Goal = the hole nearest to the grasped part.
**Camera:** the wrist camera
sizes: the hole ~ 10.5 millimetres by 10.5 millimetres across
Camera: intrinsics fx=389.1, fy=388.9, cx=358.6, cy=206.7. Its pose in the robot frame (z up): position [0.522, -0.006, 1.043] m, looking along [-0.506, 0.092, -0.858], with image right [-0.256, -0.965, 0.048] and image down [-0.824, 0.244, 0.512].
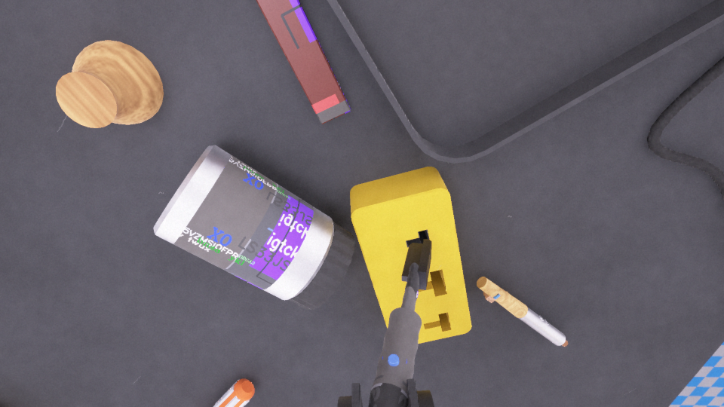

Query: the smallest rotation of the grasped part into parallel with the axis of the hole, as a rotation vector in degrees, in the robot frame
[18, -1, 0]
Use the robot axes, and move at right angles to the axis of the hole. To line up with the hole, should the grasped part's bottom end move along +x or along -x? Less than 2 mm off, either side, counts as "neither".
-x
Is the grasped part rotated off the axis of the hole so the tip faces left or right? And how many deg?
right, 18 deg
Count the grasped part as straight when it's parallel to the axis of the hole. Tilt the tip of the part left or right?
Left
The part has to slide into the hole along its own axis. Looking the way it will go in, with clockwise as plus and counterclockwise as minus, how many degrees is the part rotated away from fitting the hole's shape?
+10°
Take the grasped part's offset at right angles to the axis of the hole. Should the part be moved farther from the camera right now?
Yes
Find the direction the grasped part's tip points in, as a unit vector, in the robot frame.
[-0.01, -0.31, -0.95]
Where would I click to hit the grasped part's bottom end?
[420, 245]
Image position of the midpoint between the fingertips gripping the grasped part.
[384, 401]
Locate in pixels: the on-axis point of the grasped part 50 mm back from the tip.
[402, 332]
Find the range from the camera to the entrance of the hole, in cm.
19.3 cm
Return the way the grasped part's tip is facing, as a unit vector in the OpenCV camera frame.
[0.26, -0.55, 0.79]
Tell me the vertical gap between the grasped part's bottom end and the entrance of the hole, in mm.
8.6 mm
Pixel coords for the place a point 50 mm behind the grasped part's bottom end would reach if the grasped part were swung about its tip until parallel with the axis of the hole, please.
[446, 329]
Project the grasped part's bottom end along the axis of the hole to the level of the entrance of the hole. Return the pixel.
[417, 234]
